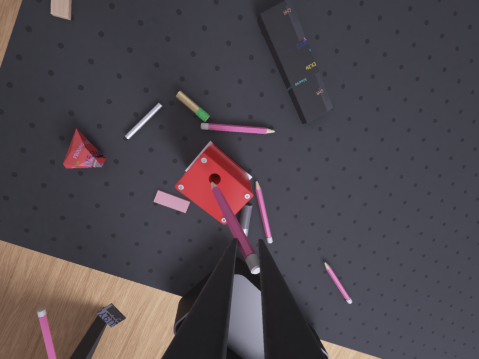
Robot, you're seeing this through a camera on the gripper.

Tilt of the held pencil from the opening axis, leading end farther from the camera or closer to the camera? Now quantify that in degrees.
8° closer

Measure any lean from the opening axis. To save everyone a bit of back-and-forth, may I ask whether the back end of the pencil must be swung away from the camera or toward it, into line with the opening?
Toward

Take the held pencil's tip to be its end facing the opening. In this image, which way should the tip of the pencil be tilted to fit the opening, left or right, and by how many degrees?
Right, 25 degrees

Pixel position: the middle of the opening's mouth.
(214, 179)

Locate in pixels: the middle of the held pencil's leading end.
(211, 181)

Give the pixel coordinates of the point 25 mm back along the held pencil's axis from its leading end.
(219, 196)

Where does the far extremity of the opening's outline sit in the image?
(213, 184)

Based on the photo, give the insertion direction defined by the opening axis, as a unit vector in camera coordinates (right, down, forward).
[-0.03, -0.31, 0.95]

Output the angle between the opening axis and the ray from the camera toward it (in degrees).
19

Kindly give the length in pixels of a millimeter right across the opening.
1.0

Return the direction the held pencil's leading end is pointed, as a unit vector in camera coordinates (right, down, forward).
[-0.39, -0.53, 0.76]

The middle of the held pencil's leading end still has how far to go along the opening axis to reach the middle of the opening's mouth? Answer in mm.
Unclear from this far: about 2 to 23 mm. A closer look would help.

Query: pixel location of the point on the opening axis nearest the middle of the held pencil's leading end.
(214, 181)

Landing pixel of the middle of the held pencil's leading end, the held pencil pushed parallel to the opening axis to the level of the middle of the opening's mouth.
(211, 178)
